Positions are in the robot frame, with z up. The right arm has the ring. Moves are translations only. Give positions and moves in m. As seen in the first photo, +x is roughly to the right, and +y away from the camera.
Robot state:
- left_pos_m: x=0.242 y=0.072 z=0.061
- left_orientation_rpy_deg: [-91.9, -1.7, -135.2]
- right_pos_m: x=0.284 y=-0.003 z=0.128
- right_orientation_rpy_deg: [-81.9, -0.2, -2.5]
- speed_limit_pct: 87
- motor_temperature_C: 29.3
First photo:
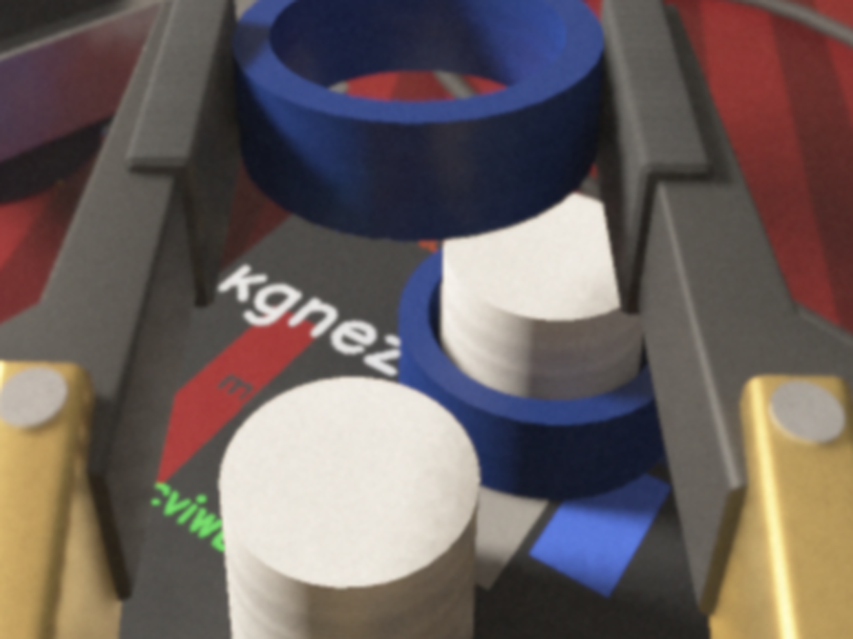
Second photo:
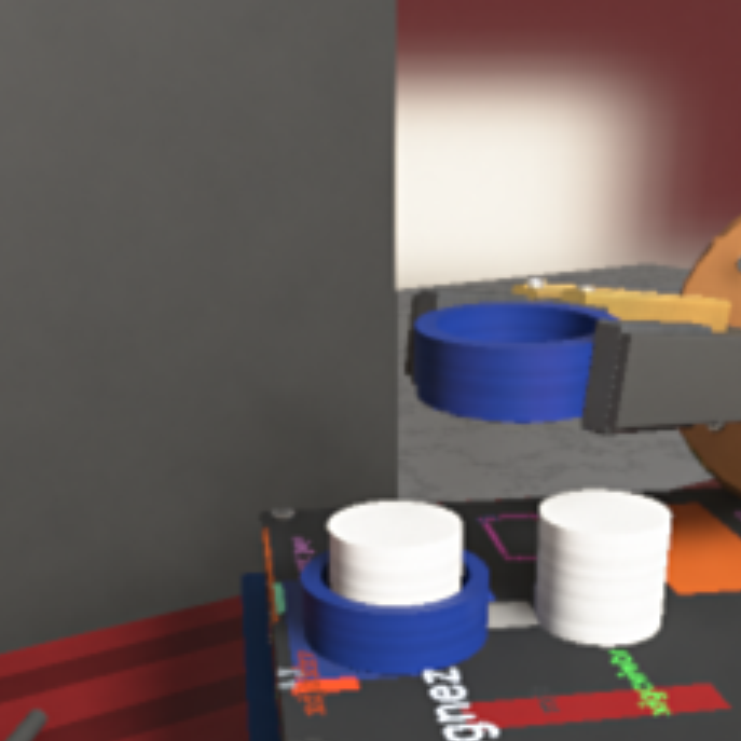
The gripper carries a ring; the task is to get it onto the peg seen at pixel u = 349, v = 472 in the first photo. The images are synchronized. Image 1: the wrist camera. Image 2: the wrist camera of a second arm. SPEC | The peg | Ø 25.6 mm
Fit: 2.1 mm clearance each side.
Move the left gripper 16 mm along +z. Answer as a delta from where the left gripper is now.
x=0.000 y=0.000 z=0.016

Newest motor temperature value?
29.3 C

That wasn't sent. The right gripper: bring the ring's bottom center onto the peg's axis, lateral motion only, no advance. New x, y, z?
x=0.277 y=-0.023 z=0.128
